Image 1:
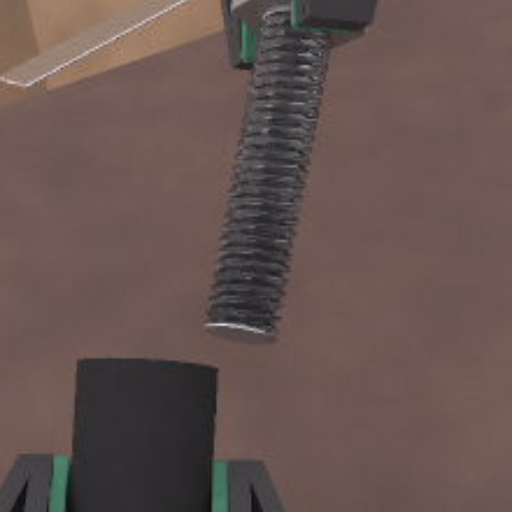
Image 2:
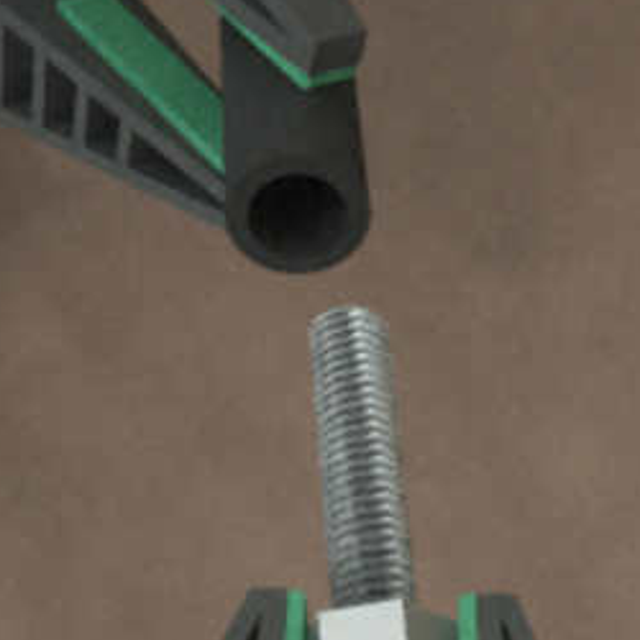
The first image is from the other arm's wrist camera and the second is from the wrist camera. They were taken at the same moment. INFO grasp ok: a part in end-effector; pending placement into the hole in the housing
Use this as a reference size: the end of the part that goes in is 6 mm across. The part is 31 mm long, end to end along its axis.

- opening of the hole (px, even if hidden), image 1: (147, 365)
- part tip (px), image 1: (239, 336)
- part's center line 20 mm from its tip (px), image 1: (286, 87)
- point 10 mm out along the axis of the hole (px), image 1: (155, 229)
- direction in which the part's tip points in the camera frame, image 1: [-0.19, 0.98, -0.04]
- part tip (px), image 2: (348, 329)
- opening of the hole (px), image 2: (298, 217)
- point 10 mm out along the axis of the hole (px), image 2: (305, 316)
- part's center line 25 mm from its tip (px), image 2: (376, 631)
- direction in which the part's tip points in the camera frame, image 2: [-0.09, -0.91, 0.41]
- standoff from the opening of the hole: 3.1 mm
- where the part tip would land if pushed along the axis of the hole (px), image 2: (346, 300)
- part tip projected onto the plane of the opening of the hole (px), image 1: (237, 376)
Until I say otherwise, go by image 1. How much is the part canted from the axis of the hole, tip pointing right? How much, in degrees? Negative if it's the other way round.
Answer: -7
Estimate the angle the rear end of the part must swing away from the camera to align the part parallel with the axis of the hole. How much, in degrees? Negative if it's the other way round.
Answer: -2
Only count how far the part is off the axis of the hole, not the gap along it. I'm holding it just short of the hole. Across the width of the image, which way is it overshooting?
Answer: To the right.
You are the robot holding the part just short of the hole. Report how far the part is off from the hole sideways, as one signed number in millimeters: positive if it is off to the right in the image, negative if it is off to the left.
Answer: +6.8 mm
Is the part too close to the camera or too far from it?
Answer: Too far
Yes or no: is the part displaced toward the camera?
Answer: No
